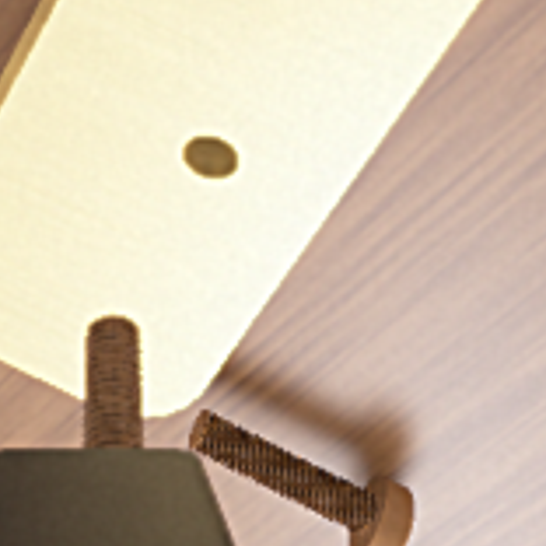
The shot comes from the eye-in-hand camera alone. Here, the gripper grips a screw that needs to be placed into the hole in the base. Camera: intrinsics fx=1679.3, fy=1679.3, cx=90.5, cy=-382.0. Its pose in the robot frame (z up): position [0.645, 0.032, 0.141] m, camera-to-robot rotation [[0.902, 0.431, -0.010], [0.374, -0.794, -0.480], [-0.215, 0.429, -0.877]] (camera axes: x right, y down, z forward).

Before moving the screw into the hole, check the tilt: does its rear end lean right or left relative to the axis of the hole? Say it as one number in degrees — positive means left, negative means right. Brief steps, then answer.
Leading end at (113, 331)
10 mm back along its center line: (113, 439)
If it were straight, that would be at (87, 432)
The difference has a component of 26.7 px right
At about 12.62 px/mm, that's 26.7 / 12.62 = 2.1 mm
Its rear end leans asin(2.1 / 10) = 12° that way, so its leading end points left
Answer: -12
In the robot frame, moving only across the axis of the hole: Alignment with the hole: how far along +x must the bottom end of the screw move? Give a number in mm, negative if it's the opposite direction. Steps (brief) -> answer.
Move right ≈ 5.0 mm, along [0.97, 0.24, 0.00]
Move farther from the camera ≈ 0.2 mm, along [0.24, -0.97, 0.00]
x: 5.0 × 0.97 + 0.2 × 0.24 = 4.9 mm
Answer: +4.9
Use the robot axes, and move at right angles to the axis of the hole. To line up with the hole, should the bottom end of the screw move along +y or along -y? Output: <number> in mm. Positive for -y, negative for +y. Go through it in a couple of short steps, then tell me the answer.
Move right ≈ 5.0 mm, along [0.97, 0.24, 0.00]
Move farther from the camera ≈ 0.2 mm, along [0.24, -0.97, 0.00]
y: 5.0 × 0.24 + 0.2 × -0.97 = 1.0 mm
Answer: -1.0
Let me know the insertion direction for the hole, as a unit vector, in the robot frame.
[0.00, 0.00, -1.00]
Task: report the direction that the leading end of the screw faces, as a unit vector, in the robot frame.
[-0.21, -0.03, -0.98]
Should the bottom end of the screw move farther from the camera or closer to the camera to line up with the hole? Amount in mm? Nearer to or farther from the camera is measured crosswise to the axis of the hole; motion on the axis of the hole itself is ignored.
farther, 0.2 mm
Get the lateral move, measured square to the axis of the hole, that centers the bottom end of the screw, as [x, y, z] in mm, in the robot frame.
[4.9, 1.0, 0.0]
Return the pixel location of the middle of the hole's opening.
(210, 157)
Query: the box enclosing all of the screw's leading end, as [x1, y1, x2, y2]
[85, 312, 141, 350]
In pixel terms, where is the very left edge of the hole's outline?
(181, 149)
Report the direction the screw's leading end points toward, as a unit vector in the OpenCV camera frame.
[0.01, -0.49, 0.87]
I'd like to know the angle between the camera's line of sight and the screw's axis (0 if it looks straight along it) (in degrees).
52°
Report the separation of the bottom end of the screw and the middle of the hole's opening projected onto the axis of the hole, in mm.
23.0 mm
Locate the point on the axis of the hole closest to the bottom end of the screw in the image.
(169, 350)
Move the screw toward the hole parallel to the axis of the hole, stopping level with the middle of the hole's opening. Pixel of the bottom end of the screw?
(161, 142)
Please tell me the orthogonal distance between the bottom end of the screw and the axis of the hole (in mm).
5.0 mm
